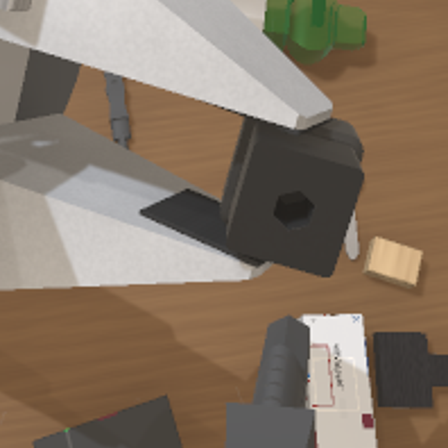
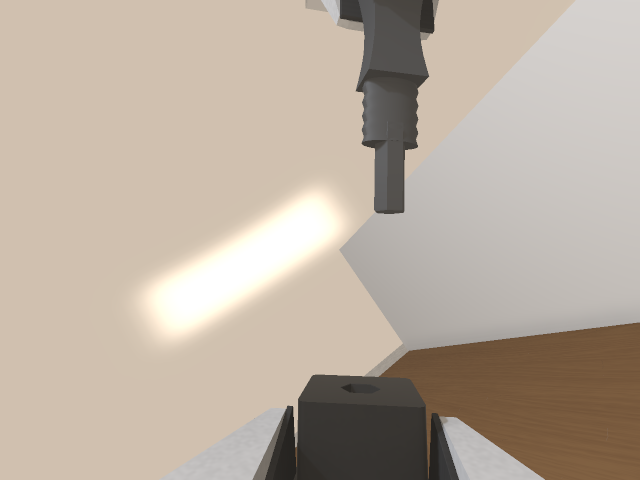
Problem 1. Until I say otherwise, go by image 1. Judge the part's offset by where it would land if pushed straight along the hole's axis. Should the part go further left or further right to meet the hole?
right

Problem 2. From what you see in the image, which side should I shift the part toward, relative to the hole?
The right

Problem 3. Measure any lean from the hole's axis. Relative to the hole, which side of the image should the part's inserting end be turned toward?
Left

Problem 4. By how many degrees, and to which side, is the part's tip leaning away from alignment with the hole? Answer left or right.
6 degrees, right

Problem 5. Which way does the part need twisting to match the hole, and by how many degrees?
Clockwise, 17°

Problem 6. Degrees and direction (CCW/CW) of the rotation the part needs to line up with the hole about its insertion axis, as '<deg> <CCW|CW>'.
17 CW

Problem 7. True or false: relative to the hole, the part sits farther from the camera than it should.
True

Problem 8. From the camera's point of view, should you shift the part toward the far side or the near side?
The near side

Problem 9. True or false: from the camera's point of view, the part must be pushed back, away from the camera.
False
